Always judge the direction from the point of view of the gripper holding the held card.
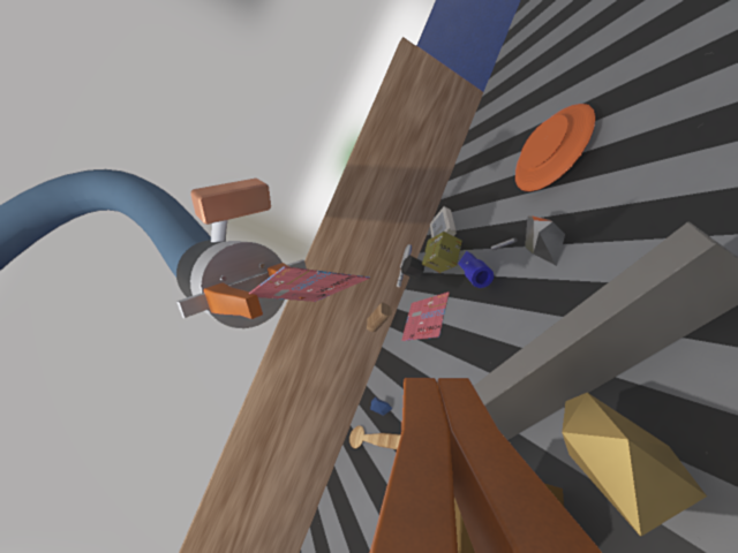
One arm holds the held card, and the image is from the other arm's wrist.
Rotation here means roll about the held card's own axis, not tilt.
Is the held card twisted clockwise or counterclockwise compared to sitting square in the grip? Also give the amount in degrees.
counterclockwise, 25 degrees
